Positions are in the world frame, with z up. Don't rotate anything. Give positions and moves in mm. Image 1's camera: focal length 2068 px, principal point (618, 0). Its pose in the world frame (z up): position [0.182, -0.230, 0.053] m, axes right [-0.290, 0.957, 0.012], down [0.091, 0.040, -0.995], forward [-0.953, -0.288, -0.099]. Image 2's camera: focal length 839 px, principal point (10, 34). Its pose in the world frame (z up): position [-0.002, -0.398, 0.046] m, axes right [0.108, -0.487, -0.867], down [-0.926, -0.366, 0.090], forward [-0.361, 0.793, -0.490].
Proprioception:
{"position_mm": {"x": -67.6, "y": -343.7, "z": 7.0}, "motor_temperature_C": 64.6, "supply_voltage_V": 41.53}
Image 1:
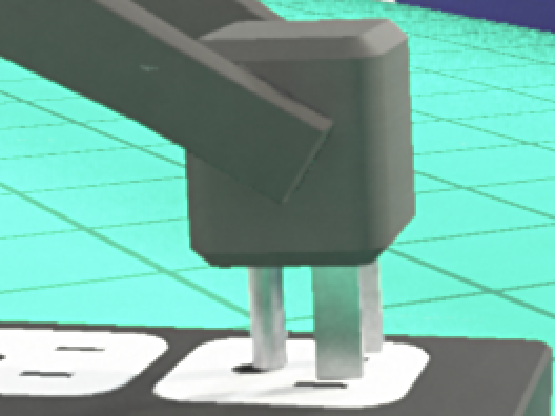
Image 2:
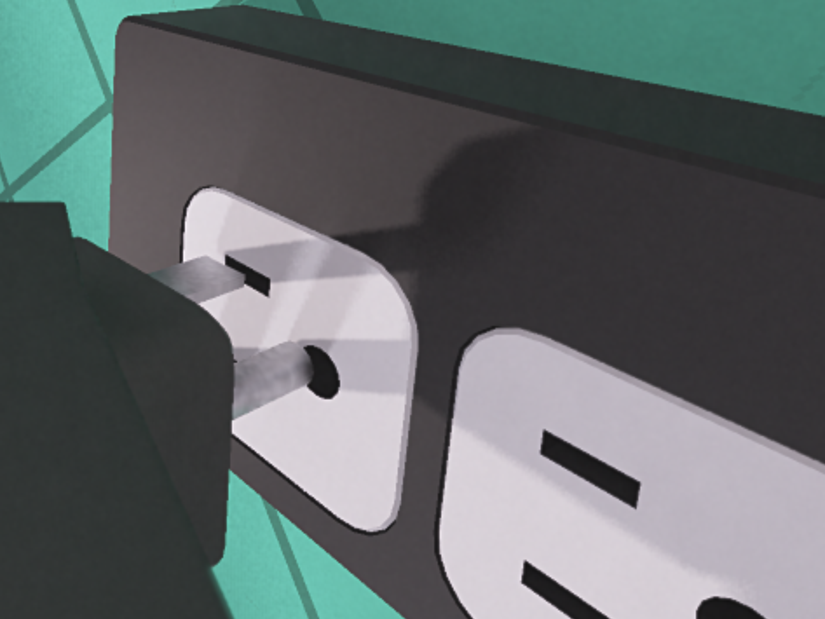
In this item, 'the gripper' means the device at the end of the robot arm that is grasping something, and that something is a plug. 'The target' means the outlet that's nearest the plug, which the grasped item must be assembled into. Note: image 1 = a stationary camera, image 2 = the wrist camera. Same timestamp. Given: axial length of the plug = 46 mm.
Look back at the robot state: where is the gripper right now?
{"x": -67.6, "y": -343.7, "z": 7.0}

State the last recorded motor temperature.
64.6 C

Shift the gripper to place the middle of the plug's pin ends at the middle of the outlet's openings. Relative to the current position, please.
{"x": 0.6, "y": -2.4, "z": -0.5}
